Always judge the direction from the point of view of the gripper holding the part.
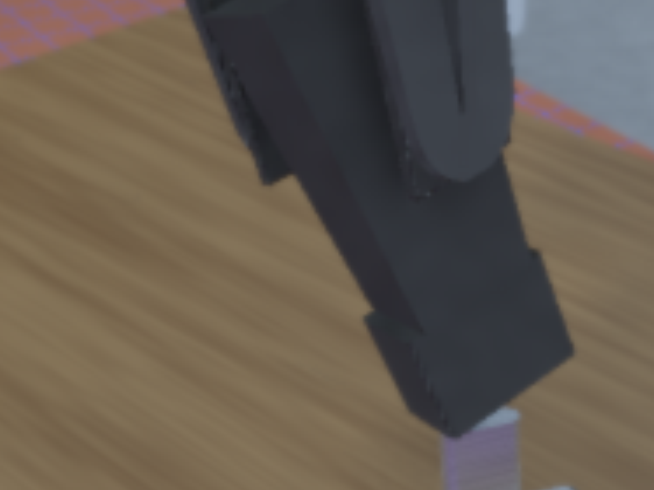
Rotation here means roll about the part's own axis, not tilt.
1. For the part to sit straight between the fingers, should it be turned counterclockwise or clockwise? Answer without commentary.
counterclockwise
